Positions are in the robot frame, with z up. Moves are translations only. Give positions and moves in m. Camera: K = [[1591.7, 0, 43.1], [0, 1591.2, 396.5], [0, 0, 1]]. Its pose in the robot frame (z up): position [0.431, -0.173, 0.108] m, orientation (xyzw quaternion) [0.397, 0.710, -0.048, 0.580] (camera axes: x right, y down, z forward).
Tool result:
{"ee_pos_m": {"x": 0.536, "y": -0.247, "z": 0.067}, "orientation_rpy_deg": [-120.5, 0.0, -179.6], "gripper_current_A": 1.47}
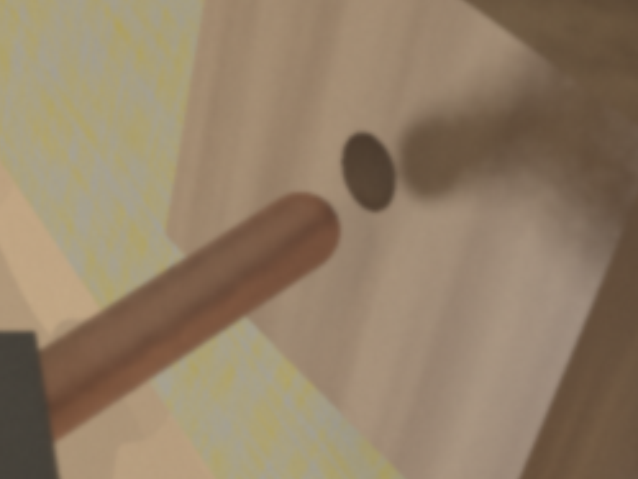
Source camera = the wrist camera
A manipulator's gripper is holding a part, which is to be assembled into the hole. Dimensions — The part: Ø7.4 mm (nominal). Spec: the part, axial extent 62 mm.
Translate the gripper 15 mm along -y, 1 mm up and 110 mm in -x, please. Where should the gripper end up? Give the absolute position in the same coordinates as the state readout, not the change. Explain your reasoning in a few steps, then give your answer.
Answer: Now at {"x": 0.536, "y": -0.247, "z": 0.067}
Move by {"x": -0.110, "y": -0.015, "z": 0.001}
x: 0.536 - 0.110 = 0.426
y: -0.247 - 0.015 = -0.262
z: 0.067 + 0.001 = 0.068
Answer: {"x": 0.426, "y": -0.262, "z": 0.068}

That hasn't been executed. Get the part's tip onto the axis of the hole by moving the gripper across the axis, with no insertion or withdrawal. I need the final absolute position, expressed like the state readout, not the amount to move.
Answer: {"x": 0.536, "y": -0.250, "z": 0.067}

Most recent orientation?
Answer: [-120.5, 0.0, -179.6]
